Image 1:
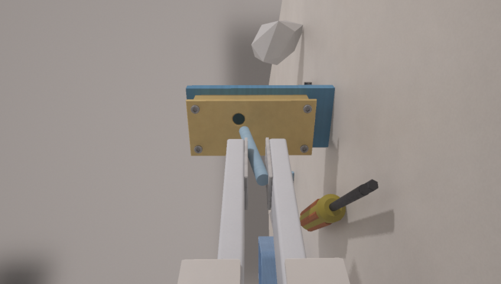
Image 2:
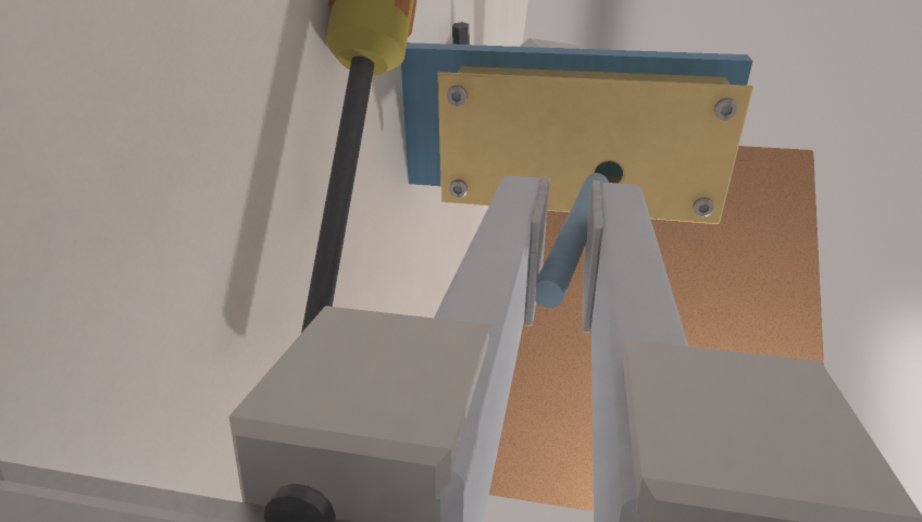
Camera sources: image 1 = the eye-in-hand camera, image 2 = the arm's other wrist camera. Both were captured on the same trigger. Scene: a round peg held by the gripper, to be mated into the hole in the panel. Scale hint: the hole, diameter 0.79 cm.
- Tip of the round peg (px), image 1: (244, 130)
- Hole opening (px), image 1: (238, 119)
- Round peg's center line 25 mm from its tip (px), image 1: (251, 150)
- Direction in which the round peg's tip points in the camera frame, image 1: [-0.18, -0.44, 0.88]
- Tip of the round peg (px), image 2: (596, 184)
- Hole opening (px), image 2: (608, 175)
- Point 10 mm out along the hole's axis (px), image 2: (609, 190)
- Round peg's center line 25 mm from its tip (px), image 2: (577, 227)
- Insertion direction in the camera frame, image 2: [0.19, -0.52, 0.83]
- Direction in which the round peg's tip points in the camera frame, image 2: [0.35, -0.49, 0.80]
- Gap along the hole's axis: 11.9 mm
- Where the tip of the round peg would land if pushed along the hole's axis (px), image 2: (596, 166)
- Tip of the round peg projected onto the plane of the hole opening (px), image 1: (244, 123)
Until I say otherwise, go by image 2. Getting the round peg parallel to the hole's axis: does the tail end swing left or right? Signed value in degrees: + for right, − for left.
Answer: 10
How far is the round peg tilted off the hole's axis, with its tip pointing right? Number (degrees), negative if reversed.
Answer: 10
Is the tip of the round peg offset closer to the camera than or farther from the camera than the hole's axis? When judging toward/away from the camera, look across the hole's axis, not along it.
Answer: Closer
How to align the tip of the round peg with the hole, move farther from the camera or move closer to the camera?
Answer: Farther
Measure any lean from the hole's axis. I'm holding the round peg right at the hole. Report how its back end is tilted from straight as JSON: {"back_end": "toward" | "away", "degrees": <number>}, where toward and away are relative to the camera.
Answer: {"back_end": "toward", "degrees": 2}
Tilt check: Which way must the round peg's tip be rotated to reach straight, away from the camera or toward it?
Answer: The tip must be rotated 2° toward the camera.
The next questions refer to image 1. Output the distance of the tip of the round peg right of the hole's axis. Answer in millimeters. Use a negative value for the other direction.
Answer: 3.6
